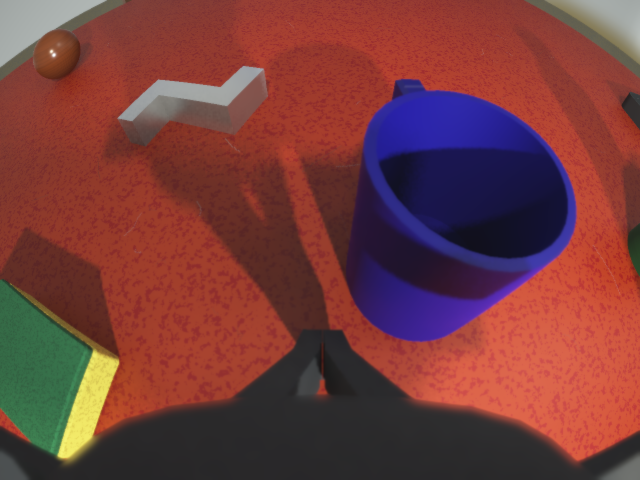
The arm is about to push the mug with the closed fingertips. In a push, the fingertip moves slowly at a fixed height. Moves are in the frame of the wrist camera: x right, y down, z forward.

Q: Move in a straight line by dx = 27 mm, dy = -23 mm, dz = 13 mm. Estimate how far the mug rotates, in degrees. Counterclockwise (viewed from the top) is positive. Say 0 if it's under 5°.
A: 0

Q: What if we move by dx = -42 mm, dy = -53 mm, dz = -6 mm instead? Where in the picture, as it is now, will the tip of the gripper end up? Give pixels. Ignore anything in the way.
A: (217, 218)

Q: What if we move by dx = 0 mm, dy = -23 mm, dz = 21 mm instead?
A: (322, 285)
